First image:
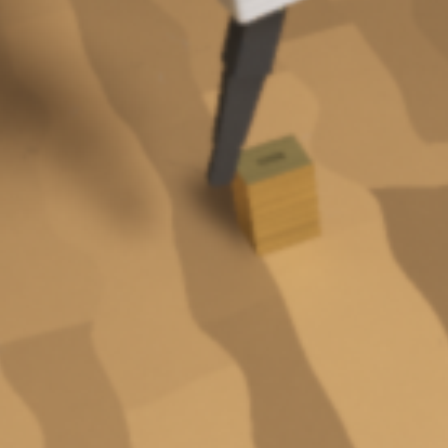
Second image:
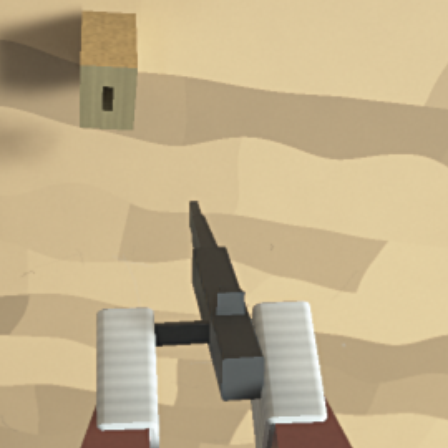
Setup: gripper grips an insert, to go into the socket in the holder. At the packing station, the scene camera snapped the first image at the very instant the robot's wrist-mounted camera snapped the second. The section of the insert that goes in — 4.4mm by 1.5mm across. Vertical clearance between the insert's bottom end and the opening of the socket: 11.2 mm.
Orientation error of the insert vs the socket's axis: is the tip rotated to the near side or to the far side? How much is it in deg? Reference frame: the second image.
18° to the far side

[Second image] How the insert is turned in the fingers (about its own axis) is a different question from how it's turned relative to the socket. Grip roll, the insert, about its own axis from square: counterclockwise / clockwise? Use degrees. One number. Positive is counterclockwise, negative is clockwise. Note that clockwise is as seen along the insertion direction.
-1

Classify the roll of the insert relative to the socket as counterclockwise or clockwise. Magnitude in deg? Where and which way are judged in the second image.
4° counterclockwise

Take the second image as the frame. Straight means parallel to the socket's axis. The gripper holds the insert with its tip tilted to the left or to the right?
The tip is tilted to the left.

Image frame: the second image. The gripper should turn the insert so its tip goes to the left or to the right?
So the tip goes to the right.

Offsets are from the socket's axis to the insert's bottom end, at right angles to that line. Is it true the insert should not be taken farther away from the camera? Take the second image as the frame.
Yes
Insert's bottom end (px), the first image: (218, 184)
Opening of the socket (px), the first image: (270, 159)
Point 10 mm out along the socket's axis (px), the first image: (264, 112)
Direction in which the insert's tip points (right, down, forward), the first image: [-0.28, 0.76, 0.58]
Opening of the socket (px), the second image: (107, 98)
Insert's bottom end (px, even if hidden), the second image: (192, 209)
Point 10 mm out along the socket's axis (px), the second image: (107, 135)
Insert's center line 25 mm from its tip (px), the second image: (211, 275)
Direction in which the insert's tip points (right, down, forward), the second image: [-0.09, -0.55, 0.83]
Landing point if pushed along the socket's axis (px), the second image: (189, 168)
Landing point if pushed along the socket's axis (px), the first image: (227, 236)
